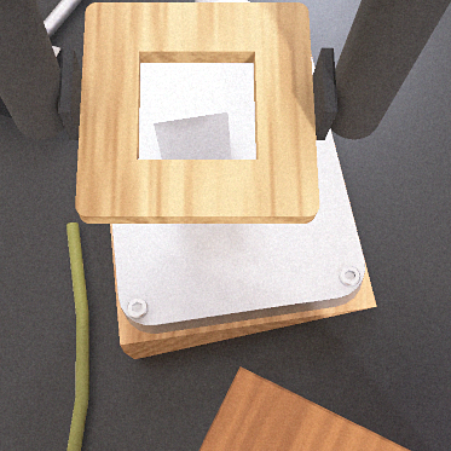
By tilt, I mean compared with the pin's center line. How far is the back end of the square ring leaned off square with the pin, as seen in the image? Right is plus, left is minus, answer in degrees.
3°
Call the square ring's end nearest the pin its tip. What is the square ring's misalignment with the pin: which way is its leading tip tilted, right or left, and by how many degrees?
Left, 3 degrees
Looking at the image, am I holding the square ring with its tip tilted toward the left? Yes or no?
Yes
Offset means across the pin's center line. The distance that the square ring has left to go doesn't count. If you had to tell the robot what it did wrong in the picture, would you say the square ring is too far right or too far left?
I'd say it's too far right.
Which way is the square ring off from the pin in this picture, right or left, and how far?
Right, 1.7 mm
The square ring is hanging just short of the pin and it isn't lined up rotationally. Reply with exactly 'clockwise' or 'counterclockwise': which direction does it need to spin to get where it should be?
counterclockwise
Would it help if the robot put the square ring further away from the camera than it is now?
Yes
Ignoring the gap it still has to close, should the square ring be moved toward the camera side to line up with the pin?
No
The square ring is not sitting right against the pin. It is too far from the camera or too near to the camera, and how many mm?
Too near to the camera, by 42.1 mm.
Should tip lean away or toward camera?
toward
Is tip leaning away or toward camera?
away
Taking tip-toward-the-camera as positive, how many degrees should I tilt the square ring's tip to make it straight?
11 degrees
